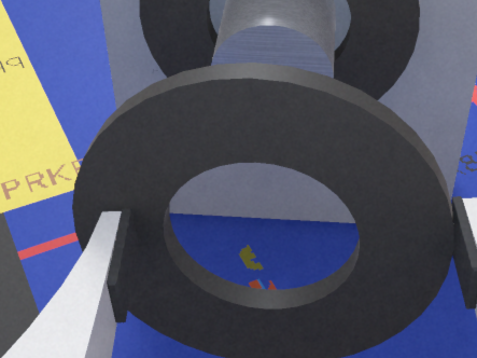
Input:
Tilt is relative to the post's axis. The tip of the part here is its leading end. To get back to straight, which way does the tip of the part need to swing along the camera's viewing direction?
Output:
Toward the camera
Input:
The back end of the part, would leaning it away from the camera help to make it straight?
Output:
Yes
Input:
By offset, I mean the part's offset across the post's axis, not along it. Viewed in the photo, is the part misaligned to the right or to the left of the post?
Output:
Right
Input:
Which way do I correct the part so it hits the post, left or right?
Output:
left
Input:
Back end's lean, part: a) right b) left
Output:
b
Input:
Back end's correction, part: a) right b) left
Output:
a
